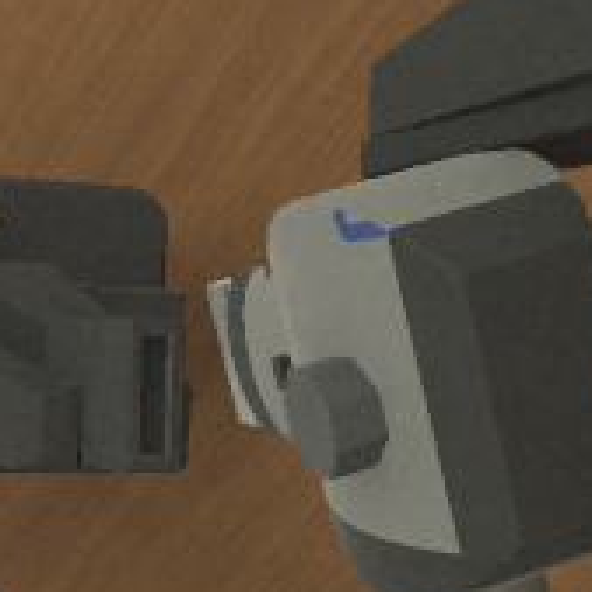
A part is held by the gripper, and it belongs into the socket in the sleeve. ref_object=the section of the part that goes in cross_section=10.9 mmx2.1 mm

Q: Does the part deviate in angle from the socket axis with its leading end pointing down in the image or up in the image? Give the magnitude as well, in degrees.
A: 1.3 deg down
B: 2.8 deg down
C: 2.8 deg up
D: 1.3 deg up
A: C
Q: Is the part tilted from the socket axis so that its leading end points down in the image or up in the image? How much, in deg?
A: 2.8 deg up
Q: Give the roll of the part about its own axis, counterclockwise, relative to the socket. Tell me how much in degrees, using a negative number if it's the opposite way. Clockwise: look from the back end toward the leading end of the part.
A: 17.5
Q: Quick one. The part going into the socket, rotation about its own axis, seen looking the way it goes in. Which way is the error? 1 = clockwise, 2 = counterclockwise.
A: 2
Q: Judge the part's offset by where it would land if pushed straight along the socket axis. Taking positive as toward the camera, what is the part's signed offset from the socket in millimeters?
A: +4.8 mm
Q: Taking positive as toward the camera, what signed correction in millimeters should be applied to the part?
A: -4.8 mm
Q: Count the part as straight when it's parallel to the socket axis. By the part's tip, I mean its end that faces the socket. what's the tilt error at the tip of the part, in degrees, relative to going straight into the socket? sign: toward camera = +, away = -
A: -7.2°
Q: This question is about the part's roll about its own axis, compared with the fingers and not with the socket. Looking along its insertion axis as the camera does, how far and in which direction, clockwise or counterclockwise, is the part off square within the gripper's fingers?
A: It's 17.0° counterclockwise off square in the fingers.
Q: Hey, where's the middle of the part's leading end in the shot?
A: (234, 349)
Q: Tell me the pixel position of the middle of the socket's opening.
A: (155, 395)
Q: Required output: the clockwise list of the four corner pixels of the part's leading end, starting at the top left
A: (206, 287), (230, 281), (262, 410), (238, 417)
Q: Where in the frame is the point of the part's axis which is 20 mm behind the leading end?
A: (342, 363)
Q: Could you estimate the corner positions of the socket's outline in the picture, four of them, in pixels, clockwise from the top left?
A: (145, 335), (169, 336), (166, 455), (142, 455)
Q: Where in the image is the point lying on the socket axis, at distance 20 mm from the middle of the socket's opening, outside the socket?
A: (257, 402)
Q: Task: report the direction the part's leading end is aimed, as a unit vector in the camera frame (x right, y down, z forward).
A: [-0.23, -0.08, 0.97]
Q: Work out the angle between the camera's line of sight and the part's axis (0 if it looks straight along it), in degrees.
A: 20.0
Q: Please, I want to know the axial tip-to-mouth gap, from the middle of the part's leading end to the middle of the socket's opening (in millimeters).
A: 24.9
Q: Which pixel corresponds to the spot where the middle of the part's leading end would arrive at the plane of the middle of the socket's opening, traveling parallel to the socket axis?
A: (110, 349)
